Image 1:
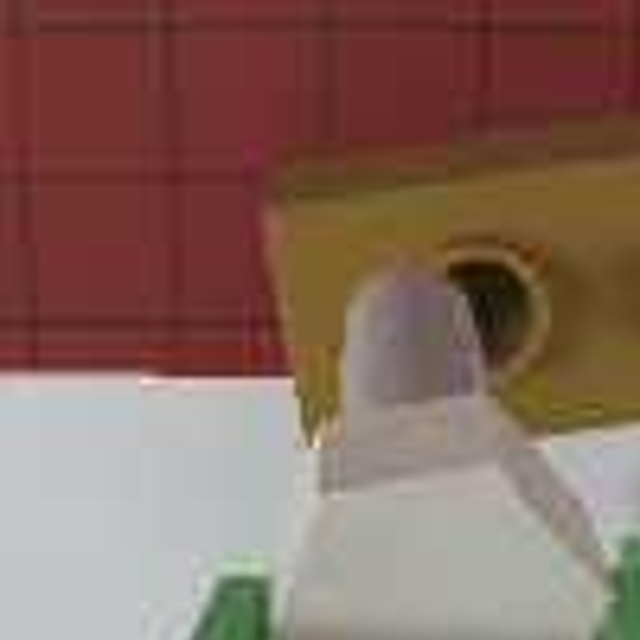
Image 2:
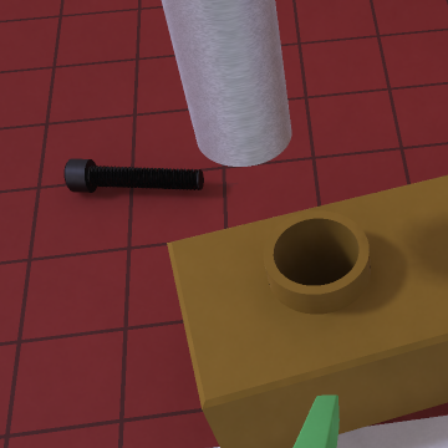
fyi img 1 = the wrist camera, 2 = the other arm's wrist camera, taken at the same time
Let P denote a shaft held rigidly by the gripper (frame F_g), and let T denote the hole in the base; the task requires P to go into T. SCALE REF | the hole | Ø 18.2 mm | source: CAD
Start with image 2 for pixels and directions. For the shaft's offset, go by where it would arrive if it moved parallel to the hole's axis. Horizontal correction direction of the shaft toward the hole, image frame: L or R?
R
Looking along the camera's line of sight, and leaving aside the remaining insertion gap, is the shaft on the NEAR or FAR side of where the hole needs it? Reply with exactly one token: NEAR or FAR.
FAR
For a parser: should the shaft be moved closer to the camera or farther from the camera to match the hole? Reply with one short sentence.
It should be moved closer to the camera.
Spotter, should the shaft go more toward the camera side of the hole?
Yes
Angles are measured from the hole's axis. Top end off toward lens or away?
away
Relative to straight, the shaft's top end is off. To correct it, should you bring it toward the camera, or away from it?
toward
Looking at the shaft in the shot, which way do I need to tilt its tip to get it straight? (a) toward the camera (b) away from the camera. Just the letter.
b
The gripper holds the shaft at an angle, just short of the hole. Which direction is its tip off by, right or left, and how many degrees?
Left, 2 degrees
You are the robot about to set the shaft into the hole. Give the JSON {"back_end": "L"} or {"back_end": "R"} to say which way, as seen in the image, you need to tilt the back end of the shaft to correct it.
{"back_end": "L"}
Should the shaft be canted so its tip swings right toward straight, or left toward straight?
Right
